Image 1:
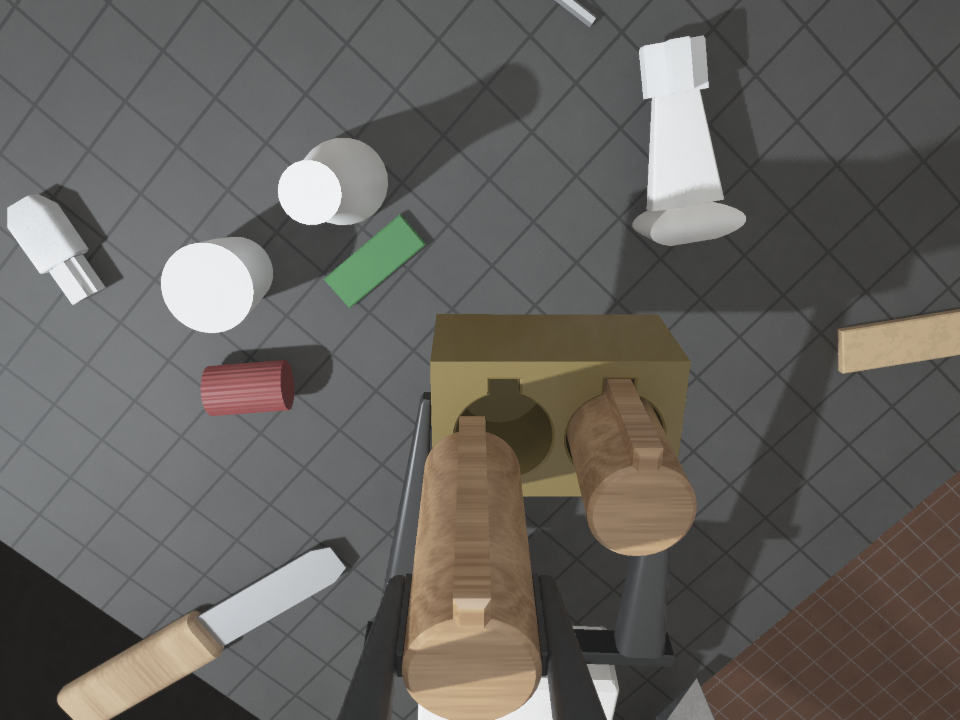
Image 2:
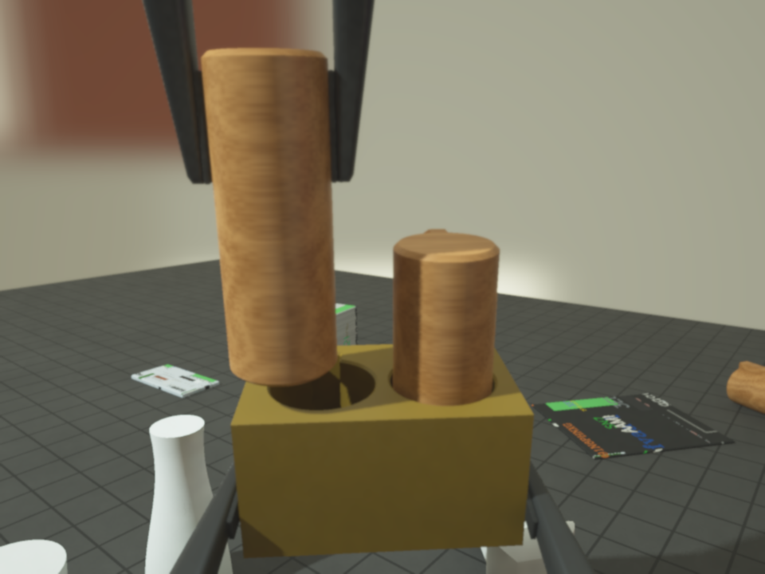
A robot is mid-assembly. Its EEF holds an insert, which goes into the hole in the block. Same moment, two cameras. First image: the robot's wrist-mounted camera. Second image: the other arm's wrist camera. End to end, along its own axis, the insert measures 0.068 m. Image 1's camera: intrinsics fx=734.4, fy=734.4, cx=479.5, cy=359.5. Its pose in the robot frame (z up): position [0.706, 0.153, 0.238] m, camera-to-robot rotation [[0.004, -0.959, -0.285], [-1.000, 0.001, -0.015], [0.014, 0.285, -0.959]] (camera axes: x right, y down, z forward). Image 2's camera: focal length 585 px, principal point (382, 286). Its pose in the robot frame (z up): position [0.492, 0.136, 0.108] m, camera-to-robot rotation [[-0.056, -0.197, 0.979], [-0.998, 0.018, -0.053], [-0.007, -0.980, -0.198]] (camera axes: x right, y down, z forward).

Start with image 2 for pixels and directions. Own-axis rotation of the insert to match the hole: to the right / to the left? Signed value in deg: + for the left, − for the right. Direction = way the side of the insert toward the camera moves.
0.0
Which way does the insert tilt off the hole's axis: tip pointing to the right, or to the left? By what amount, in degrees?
0.0°
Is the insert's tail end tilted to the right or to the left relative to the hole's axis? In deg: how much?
0.0°
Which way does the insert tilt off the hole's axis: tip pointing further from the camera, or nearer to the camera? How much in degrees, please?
0.0°
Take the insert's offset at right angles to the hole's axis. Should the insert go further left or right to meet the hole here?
right
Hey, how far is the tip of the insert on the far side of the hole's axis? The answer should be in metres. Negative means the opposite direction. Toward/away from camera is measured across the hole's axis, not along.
-0.0044
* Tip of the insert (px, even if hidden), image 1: (472, 469)
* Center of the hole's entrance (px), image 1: (503, 437)
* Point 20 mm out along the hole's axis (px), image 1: (507, 478)
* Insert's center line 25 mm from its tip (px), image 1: (472, 528)
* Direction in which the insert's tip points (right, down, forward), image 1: [-0.01, -0.40, 0.92]
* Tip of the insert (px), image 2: (284, 364)
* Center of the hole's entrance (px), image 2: (322, 382)
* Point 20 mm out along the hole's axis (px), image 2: (319, 306)
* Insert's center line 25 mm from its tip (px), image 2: (278, 261)
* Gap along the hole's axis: 0.0077 m
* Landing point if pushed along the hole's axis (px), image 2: (286, 393)
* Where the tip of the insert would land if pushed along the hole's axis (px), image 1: (472, 454)
